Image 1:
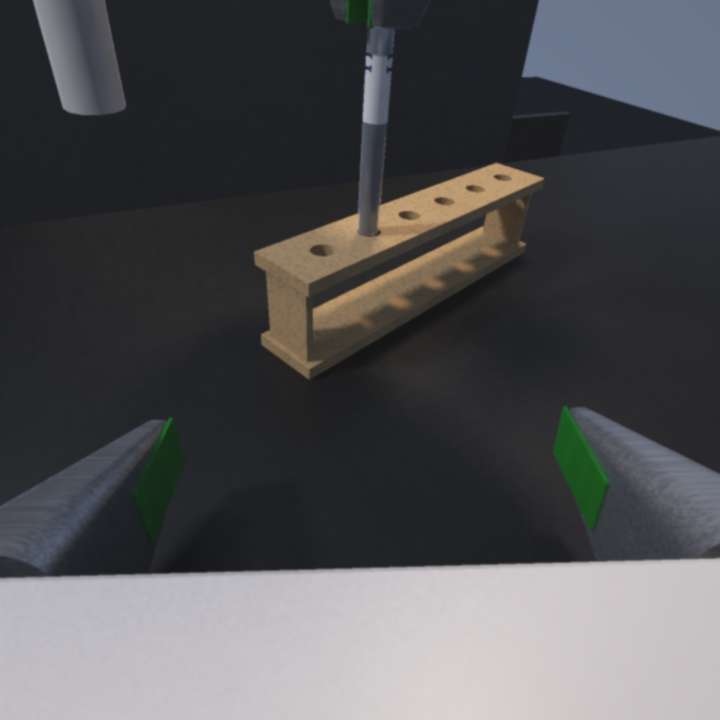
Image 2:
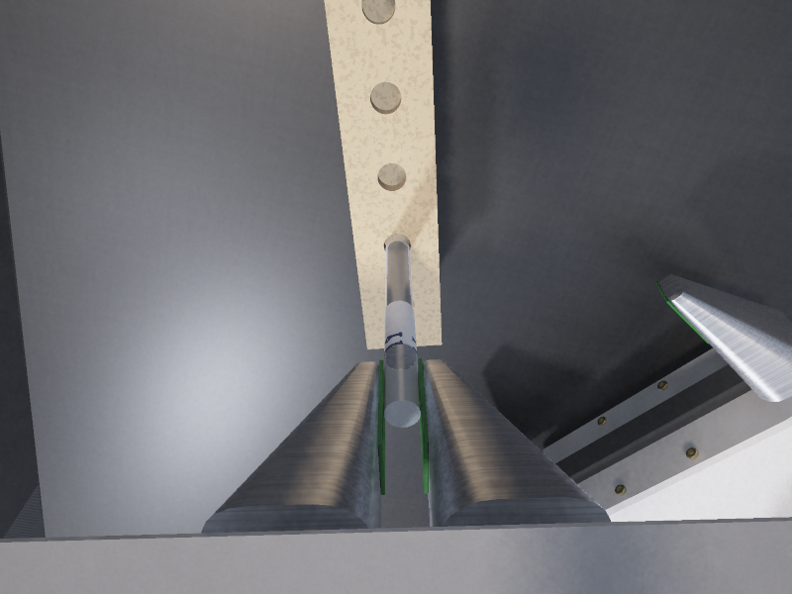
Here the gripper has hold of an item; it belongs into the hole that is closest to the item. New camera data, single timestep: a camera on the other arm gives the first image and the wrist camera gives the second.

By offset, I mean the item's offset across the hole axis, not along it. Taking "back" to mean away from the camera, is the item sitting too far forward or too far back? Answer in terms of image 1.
too far forward
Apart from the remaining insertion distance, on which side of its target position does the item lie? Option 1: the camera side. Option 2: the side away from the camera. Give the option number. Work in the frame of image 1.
1
